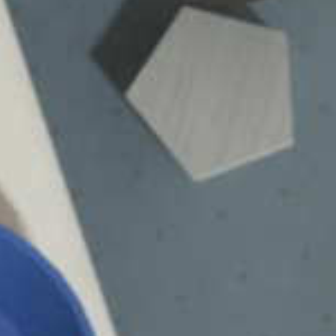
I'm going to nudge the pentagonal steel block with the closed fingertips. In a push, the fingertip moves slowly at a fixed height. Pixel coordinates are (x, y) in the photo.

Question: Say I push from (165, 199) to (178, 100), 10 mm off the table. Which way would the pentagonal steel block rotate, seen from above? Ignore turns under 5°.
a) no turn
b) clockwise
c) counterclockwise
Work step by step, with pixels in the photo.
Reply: In the photo, it goes mostly up.
The center of mass is at (218, 94).
The push's line passes left of the center of mass.
Pushing up, left of the center of mass, turns it clockwise.
Answer: b
